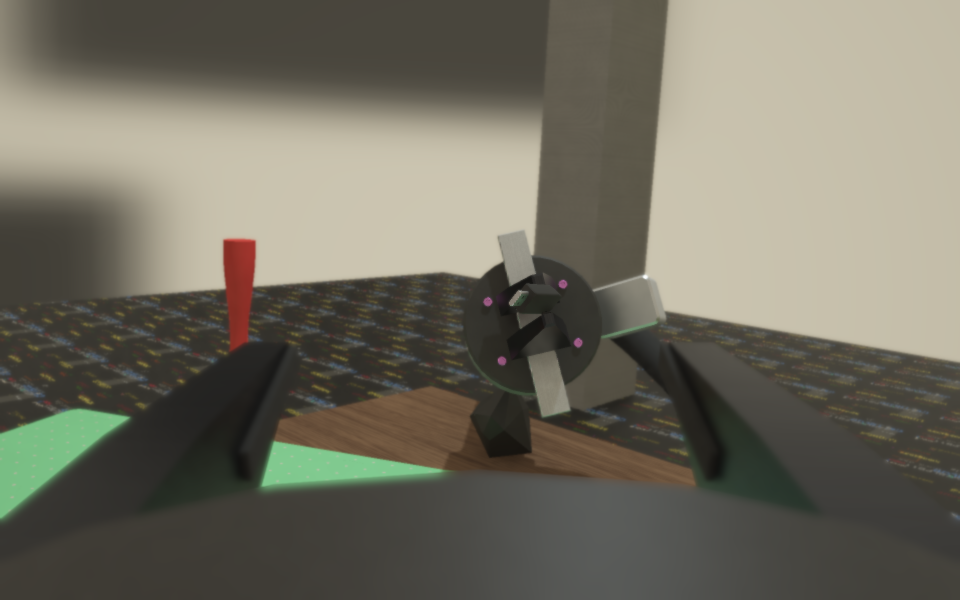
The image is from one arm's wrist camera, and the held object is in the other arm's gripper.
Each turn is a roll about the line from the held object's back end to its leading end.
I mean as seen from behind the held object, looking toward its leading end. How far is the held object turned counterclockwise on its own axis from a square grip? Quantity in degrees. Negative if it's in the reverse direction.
-31
